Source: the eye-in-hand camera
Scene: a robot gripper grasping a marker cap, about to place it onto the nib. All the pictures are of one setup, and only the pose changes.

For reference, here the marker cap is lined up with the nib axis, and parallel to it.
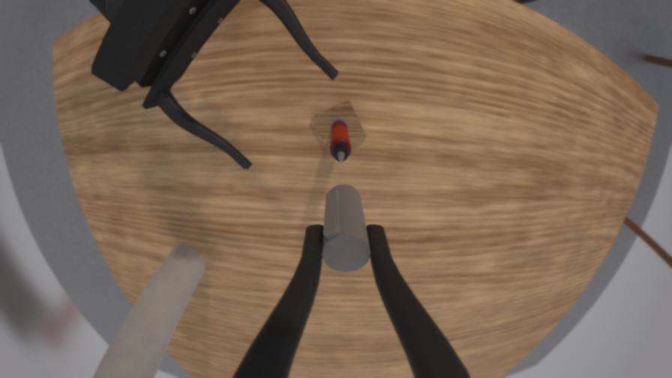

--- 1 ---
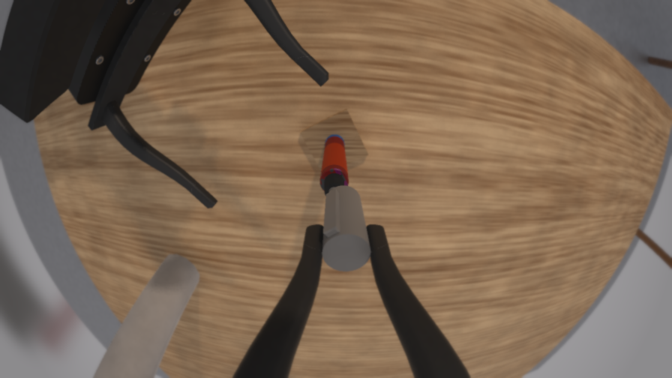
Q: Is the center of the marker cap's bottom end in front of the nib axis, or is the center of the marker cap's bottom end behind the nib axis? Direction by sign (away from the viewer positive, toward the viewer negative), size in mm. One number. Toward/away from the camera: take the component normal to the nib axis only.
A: -0.6

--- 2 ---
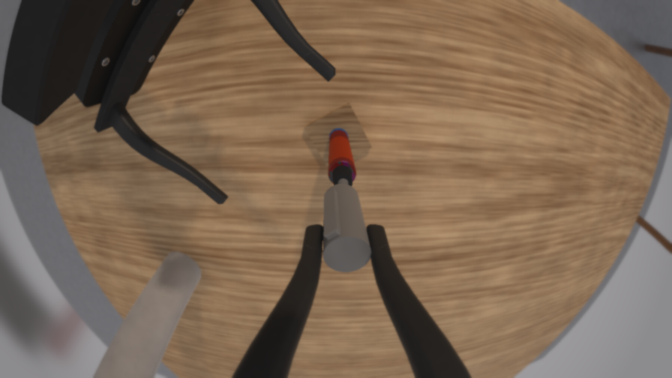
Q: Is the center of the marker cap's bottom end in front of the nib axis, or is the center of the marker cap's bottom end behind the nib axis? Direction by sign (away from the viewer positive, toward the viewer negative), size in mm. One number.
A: 0.1

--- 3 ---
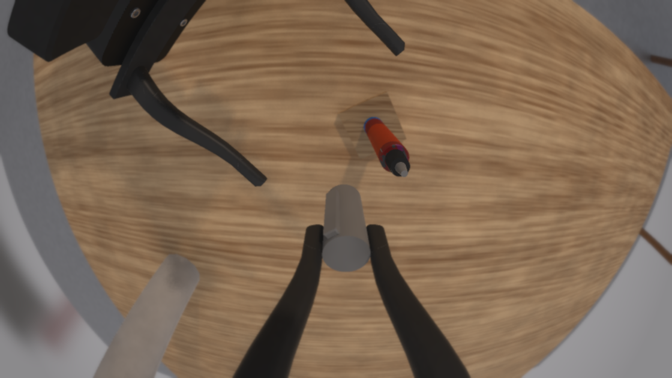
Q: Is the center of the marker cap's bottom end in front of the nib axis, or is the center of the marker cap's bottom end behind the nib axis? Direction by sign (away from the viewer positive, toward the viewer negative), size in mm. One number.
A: 3.0
